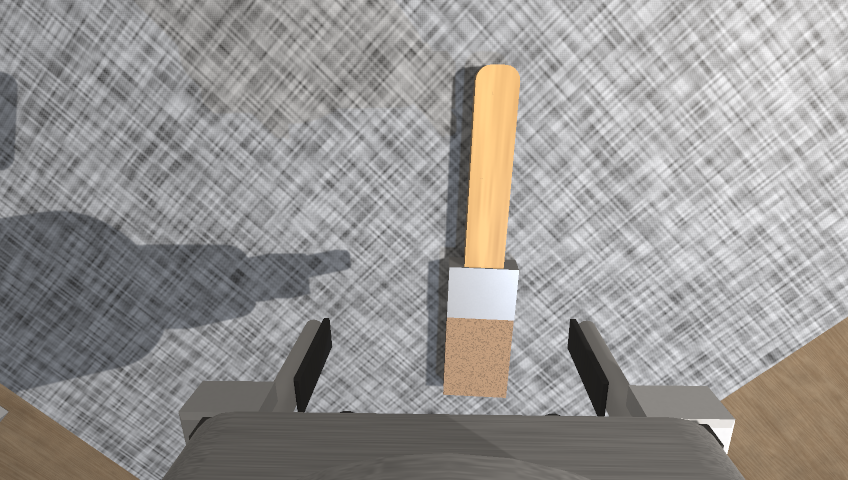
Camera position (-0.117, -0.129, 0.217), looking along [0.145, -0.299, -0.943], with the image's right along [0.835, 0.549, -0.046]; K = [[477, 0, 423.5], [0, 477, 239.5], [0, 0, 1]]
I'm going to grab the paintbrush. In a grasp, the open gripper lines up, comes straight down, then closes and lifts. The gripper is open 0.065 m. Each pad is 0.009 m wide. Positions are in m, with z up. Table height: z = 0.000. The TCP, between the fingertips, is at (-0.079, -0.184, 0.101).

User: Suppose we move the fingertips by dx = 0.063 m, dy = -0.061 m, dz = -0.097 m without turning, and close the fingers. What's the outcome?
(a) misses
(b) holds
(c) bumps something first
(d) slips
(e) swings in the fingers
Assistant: b

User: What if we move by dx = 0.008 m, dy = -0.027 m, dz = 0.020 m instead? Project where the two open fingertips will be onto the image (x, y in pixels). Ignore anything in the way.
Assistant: (287, 462) and (541, 467)

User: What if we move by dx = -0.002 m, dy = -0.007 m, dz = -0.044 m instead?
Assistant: (344, 281) and (521, 281)

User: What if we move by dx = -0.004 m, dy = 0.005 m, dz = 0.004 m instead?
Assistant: (326, 318) and (573, 318)

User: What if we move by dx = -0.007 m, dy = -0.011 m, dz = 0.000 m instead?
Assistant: (289, 347) and (521, 348)

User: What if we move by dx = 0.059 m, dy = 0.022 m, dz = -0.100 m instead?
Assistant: (507, 253) and (646, 253)

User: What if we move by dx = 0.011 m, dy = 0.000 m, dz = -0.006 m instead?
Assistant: (367, 340) and (593, 341)

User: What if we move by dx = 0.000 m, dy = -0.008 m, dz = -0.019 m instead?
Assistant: (332, 319) and (537, 320)
